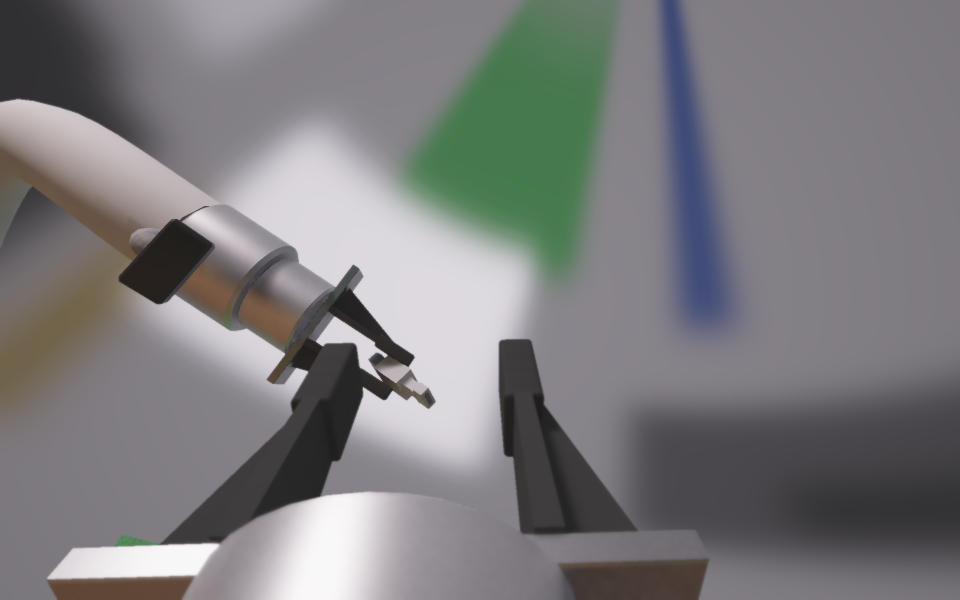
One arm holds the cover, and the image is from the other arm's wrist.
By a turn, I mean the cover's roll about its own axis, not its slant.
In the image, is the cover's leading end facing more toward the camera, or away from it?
Toward

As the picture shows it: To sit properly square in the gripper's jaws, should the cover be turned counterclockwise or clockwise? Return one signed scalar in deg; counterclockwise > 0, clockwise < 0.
18

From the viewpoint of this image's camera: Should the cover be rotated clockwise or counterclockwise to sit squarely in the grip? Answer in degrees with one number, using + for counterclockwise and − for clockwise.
18

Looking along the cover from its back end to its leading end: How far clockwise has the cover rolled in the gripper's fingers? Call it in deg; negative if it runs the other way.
-18
